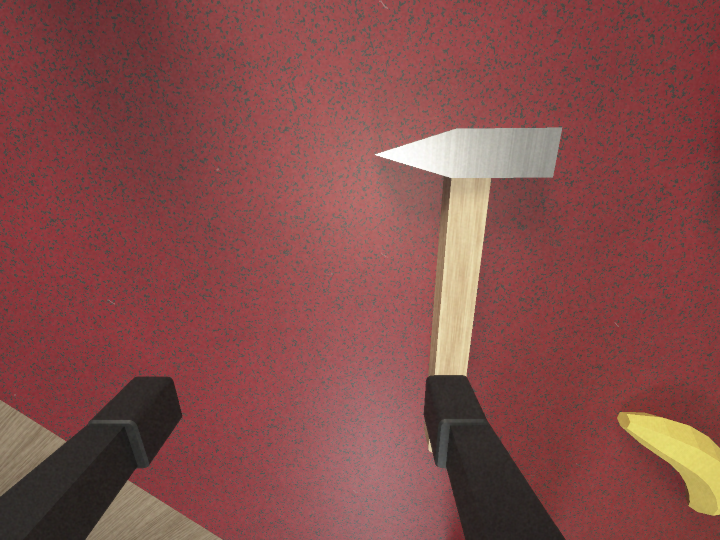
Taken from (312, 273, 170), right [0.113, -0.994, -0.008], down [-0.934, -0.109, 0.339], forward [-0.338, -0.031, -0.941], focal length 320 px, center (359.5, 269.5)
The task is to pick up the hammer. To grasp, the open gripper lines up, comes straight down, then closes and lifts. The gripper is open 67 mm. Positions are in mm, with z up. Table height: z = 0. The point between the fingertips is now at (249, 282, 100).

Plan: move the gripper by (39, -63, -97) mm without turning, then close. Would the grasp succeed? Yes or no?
Yes

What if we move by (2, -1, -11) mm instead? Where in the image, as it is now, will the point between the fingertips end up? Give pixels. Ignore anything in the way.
(312, 367)

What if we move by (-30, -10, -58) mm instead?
(341, 362)

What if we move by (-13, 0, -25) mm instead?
(311, 377)

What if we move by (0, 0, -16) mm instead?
(309, 360)

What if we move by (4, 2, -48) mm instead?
(319, 305)

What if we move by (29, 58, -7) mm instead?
(85, 264)
